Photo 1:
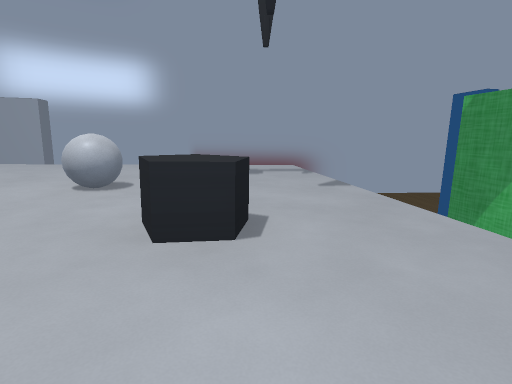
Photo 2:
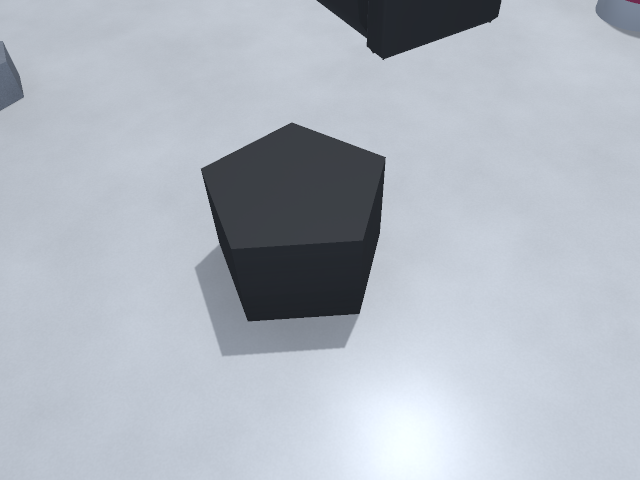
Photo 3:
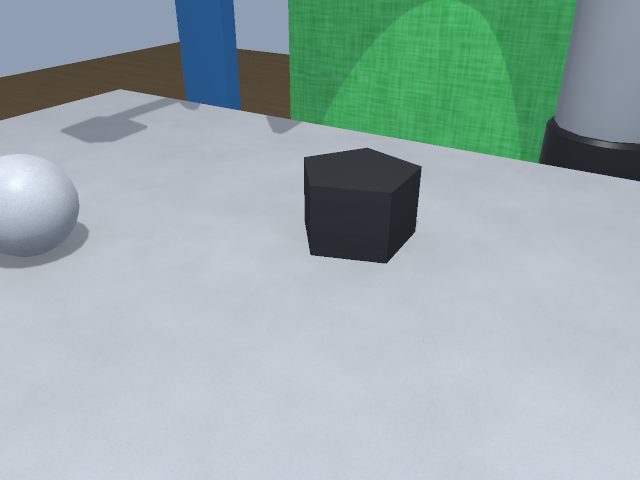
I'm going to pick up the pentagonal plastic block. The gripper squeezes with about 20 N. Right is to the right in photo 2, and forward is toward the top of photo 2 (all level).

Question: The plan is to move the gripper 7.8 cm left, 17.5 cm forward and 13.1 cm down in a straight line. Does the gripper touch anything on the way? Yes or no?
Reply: Yes
